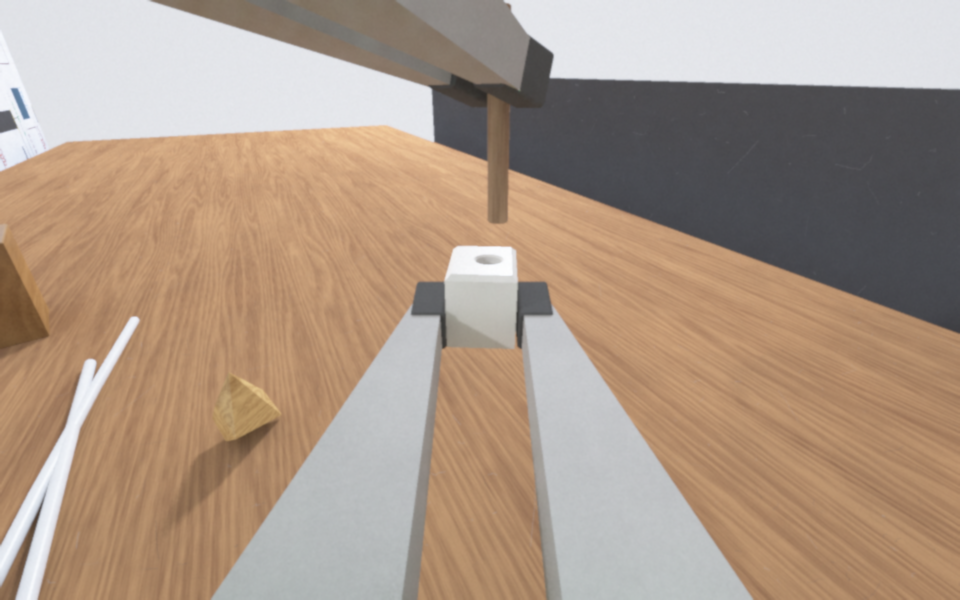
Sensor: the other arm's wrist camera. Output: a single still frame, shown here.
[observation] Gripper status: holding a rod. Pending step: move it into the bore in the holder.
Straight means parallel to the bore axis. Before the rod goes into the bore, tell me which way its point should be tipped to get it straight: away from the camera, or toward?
Away
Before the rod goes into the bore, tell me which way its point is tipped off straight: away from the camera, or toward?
Toward
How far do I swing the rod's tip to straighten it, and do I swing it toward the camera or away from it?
3°, away from the camera
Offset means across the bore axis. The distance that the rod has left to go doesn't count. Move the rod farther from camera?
No
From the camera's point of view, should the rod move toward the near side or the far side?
Toward the near side.
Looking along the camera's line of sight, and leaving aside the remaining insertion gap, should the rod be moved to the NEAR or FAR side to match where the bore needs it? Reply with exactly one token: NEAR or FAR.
NEAR
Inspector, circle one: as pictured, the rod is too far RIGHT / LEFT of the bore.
Right
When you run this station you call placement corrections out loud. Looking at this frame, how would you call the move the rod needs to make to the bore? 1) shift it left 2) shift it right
1
